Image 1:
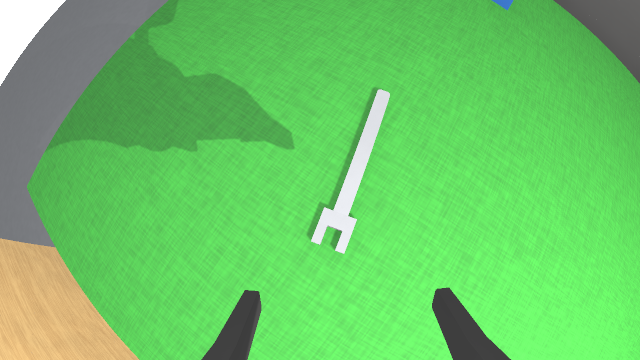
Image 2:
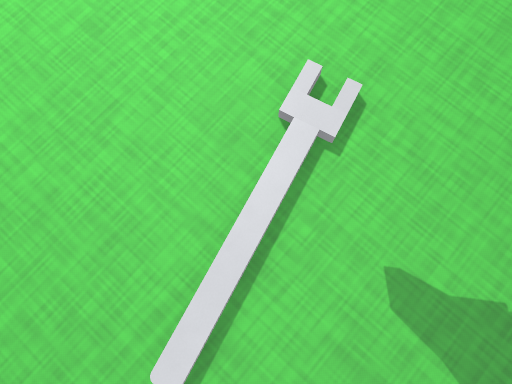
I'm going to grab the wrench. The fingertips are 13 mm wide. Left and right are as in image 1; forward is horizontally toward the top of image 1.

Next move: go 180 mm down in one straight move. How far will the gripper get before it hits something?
About 164 mm
